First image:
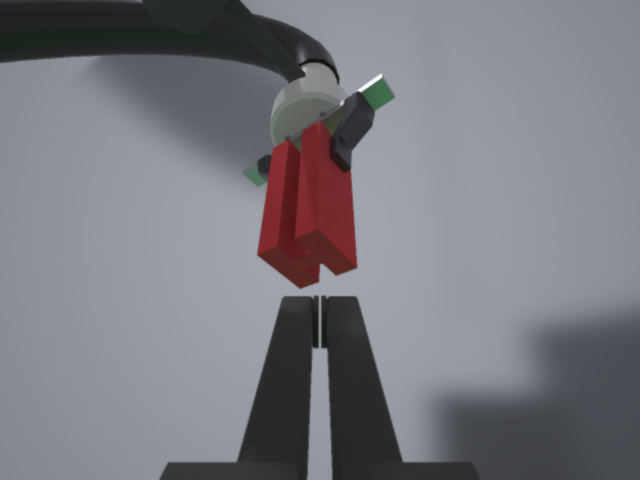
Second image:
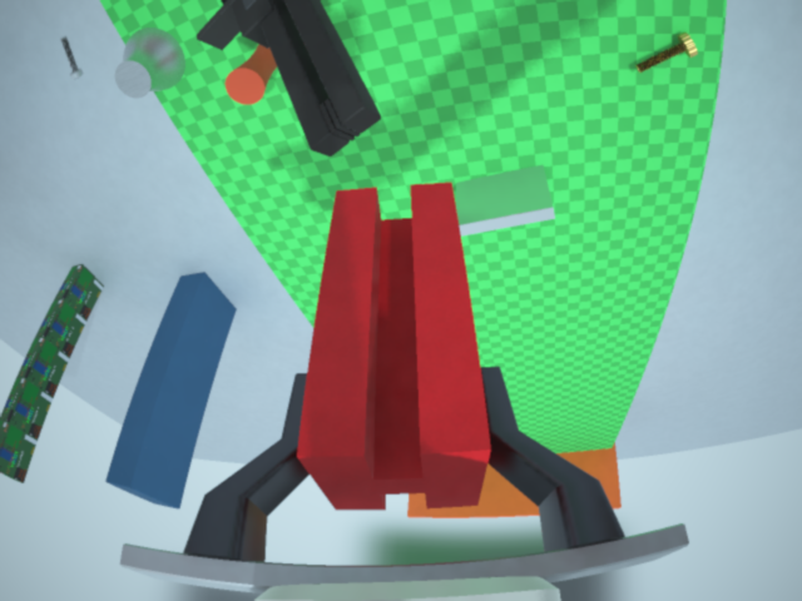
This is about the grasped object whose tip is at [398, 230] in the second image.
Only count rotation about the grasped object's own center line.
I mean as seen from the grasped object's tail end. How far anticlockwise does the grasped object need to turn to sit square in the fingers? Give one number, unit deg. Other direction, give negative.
-4
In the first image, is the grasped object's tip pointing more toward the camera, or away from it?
Toward
